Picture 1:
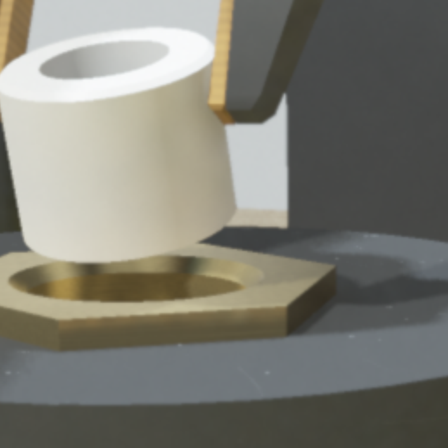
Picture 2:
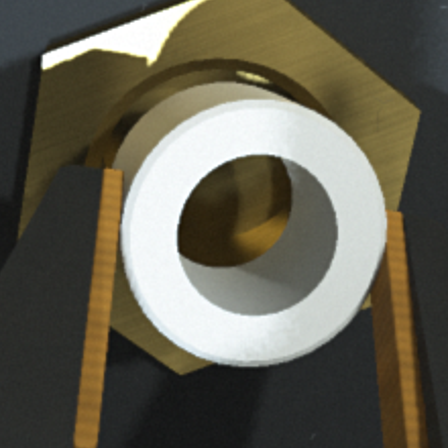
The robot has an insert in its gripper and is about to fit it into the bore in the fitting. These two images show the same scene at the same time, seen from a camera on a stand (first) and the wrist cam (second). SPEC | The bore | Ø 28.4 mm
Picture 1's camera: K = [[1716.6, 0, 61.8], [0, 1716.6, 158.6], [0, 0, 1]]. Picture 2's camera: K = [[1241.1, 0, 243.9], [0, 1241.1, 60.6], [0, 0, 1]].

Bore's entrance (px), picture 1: [135, 276]
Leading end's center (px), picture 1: [129, 218]
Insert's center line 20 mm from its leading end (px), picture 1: [105, 66]
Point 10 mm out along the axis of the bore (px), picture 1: [133, 198]
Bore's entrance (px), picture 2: [216, 185]
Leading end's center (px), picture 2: [223, 198]
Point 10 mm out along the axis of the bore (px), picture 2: [223, 219]
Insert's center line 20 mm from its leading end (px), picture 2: [256, 233]
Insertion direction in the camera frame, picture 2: [-0.09, -0.29, 0.95]
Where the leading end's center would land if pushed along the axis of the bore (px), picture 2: [219, 173]
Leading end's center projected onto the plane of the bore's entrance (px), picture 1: [131, 279]
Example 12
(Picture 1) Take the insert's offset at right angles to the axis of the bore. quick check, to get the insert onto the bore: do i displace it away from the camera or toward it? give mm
away from the camera, 2 mm
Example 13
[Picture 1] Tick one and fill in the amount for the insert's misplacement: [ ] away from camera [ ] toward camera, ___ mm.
Toward camera, 2 mm
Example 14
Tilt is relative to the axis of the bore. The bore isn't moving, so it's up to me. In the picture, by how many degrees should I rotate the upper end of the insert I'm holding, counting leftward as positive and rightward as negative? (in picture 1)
-7°
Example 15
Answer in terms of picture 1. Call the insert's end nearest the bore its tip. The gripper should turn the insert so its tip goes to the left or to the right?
So the tip goes to the left.
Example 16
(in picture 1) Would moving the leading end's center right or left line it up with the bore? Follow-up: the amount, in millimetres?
Right, 1 mm
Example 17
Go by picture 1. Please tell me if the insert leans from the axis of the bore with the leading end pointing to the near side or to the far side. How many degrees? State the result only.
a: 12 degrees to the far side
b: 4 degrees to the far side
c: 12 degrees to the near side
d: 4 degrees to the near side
a
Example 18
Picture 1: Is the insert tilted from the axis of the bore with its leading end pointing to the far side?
Yes
